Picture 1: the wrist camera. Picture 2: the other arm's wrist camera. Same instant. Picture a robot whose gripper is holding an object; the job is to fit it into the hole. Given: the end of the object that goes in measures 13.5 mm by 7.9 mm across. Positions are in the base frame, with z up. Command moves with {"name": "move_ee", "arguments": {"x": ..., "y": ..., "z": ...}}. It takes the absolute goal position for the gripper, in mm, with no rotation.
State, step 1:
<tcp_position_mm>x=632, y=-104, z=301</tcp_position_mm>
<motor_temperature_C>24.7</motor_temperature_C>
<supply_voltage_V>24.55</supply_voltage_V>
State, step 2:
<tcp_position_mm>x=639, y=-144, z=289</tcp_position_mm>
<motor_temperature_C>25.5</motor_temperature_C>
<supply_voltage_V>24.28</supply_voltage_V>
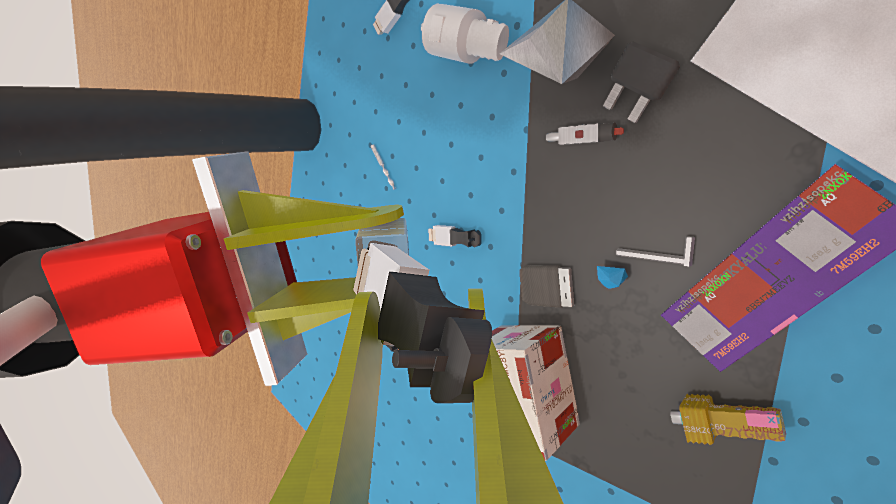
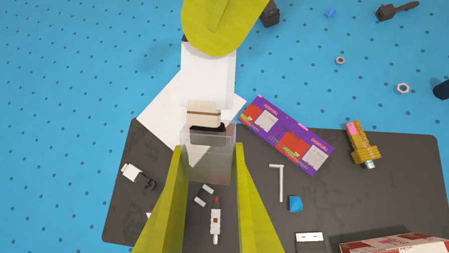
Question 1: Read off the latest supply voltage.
24.28 V
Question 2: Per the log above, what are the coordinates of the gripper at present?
x=639, y=-144, z=289
